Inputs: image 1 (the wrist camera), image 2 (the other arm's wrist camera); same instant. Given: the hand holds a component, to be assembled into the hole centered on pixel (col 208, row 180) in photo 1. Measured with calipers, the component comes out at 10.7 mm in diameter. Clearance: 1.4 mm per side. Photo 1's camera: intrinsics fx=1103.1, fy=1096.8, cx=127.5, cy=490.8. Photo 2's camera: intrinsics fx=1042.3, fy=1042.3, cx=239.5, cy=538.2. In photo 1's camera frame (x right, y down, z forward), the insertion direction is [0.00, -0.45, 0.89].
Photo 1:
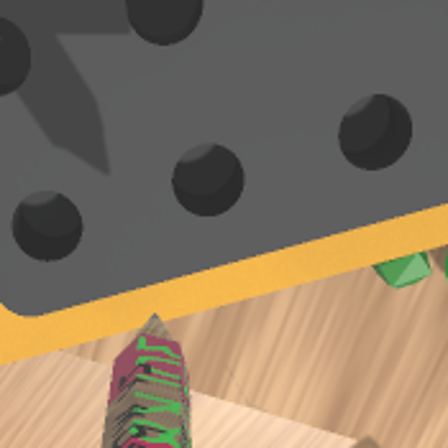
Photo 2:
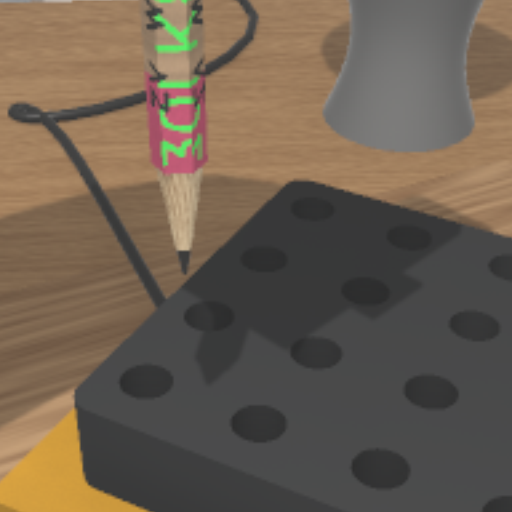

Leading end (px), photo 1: (155, 316)
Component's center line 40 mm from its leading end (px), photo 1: (149, 413)
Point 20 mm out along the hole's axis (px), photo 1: (215, 203)
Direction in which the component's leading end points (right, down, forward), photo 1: [0.04, -0.44, 0.90]
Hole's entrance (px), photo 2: (259, 423)
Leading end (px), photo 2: (184, 272)
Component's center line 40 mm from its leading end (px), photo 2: (174, 75)
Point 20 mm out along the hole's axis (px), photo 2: (262, 355)
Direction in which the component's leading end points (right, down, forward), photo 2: [0.01, 0.70, 0.72]
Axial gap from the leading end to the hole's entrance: 42.1 mm
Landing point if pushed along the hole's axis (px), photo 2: (188, 427)
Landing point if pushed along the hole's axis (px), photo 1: (150, 249)
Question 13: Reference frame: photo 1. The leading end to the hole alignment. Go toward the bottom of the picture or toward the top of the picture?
Up
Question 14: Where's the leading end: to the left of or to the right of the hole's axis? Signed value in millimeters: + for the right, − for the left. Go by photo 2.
-16.7
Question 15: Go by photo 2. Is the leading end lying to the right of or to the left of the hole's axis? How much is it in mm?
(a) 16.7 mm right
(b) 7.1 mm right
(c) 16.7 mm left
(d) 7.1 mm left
c
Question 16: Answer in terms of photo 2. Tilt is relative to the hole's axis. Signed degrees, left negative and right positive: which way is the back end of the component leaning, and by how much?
-2°
